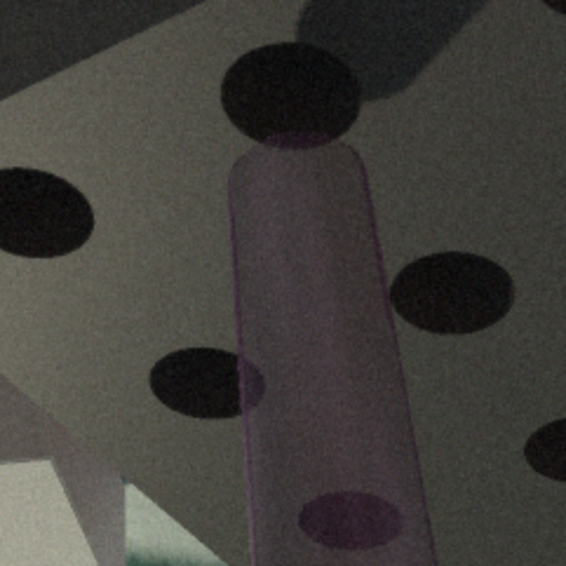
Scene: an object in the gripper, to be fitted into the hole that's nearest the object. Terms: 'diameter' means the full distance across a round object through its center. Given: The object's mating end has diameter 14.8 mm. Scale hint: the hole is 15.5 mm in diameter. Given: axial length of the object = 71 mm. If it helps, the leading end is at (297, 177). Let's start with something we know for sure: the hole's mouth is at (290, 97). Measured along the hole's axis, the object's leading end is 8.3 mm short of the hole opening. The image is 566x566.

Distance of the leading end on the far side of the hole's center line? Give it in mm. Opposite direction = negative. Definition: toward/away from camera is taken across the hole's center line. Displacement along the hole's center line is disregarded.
3.7
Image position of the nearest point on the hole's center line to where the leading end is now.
(285, 150)
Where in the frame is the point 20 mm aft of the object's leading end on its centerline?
(315, 327)
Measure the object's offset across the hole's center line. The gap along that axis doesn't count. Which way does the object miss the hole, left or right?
right
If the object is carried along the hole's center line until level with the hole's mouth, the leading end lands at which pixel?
(301, 124)
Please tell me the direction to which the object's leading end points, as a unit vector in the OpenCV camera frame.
[-0.11, -0.62, 0.77]
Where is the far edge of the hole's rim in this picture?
(286, 149)
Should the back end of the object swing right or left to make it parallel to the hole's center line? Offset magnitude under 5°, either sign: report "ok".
left
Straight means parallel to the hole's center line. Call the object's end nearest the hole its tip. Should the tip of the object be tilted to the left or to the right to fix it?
The tip should be tilted to the right.
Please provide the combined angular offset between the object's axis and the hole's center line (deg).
8
